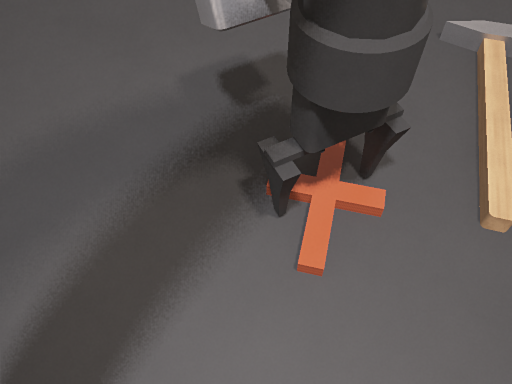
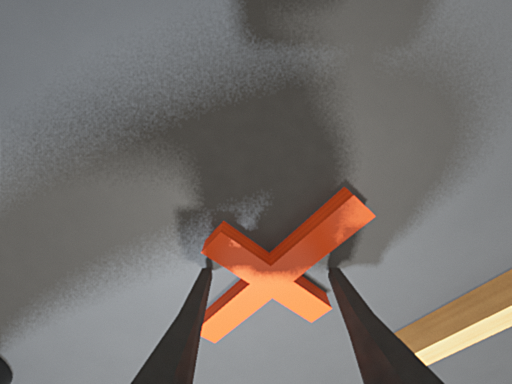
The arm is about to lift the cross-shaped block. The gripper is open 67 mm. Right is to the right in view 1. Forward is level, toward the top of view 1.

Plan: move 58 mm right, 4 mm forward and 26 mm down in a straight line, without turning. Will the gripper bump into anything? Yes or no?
Yes
